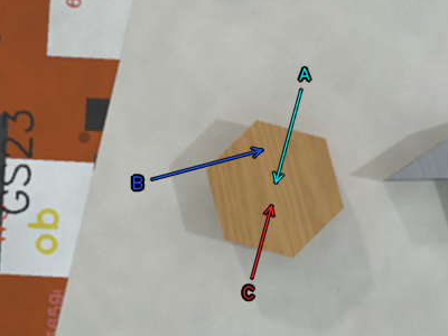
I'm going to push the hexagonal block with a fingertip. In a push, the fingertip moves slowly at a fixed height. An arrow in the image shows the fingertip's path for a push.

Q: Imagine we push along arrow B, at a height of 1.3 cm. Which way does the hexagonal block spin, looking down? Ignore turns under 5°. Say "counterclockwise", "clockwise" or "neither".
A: clockwise
